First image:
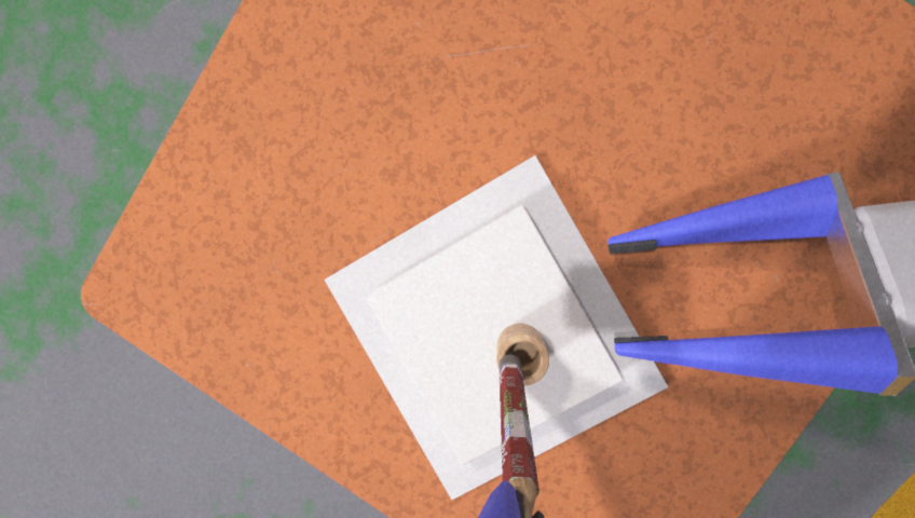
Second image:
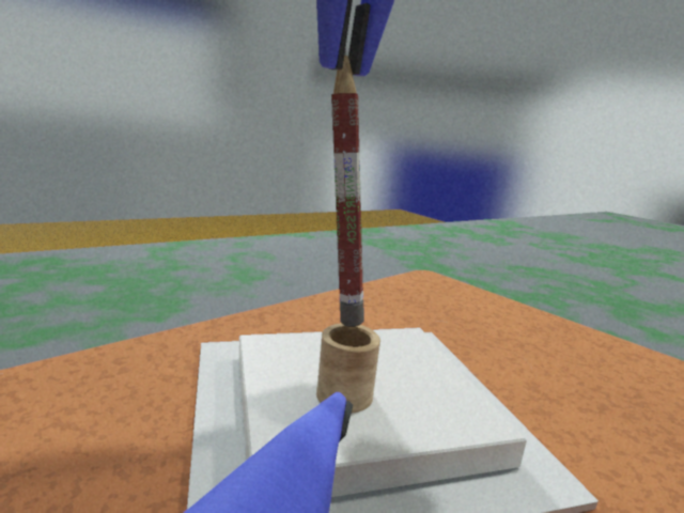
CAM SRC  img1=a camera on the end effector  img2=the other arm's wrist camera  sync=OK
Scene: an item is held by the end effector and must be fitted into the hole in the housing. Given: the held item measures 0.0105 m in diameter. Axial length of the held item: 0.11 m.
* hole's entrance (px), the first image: [522, 360]
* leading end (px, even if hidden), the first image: [509, 364]
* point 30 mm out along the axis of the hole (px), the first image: [526, 378]
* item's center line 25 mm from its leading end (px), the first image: [511, 387]
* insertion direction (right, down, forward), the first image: [0.08, -0.05, 1.00]
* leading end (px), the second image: [352, 322]
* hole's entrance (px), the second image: [351, 336]
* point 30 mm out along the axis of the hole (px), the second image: [358, 267]
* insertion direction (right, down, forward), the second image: [-0.10, 0.96, 0.27]
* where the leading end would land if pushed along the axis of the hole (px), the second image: [351, 329]
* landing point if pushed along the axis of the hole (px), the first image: [509, 362]

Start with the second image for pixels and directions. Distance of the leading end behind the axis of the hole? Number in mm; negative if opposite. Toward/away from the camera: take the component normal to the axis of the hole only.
6.3

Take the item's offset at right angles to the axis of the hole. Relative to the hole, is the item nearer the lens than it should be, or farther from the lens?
Farther

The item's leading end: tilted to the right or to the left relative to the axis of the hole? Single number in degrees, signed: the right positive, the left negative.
7

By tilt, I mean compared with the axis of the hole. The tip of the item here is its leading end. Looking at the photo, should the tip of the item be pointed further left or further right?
It should be pointed further left.

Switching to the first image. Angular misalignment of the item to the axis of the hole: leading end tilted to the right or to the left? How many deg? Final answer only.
1° left

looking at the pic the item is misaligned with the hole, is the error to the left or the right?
to the left

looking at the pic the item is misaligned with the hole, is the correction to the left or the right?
to the right
